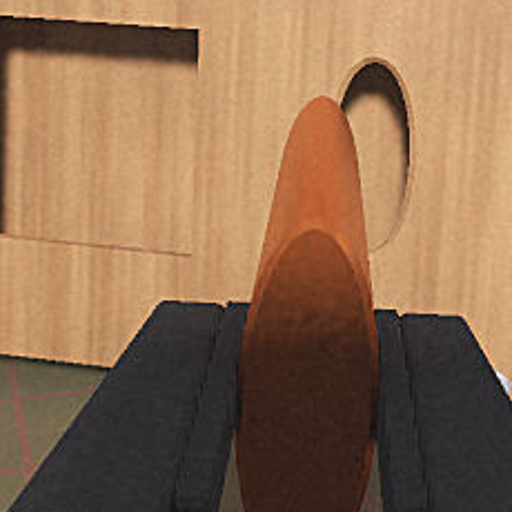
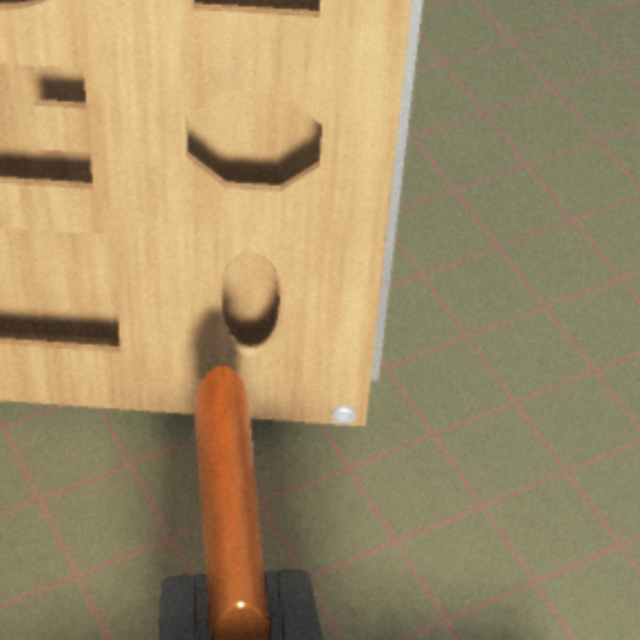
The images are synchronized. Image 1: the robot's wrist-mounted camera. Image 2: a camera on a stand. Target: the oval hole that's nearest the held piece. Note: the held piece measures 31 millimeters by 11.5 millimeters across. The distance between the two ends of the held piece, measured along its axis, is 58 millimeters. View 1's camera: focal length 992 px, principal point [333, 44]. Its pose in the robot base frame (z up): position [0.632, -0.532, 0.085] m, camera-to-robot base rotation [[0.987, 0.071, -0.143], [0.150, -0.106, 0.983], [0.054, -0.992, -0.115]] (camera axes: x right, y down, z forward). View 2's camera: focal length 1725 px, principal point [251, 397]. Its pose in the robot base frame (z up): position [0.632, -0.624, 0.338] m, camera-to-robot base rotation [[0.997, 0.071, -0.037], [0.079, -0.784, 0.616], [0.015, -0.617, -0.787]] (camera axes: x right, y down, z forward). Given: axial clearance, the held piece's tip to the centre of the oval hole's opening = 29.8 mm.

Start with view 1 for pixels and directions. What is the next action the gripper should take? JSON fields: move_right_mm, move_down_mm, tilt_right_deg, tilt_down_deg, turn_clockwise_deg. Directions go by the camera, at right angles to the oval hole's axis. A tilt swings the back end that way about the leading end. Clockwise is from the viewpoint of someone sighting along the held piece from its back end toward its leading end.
{"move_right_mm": 3.7, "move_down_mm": 0.1, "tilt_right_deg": -9, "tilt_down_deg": -1, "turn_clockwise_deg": 0}
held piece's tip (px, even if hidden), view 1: [317, 206]
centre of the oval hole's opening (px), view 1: [369, 160]
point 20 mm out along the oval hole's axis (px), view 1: [353, 190]
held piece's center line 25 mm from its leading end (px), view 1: [314, 269]
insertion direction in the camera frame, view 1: [0.15, -0.11, 0.98]
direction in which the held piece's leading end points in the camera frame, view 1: [0.00, -0.12, 0.99]
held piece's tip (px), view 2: [221, 409]
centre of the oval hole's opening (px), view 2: [250, 305]
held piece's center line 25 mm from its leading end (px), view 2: [229, 507]
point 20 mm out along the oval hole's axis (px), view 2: [242, 375]
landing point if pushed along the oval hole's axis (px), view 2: [233, 304]
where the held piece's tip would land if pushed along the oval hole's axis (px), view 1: [347, 158]
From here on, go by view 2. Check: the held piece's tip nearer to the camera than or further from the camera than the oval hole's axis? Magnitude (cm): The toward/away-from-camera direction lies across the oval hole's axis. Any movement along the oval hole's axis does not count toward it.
0.03 cm further
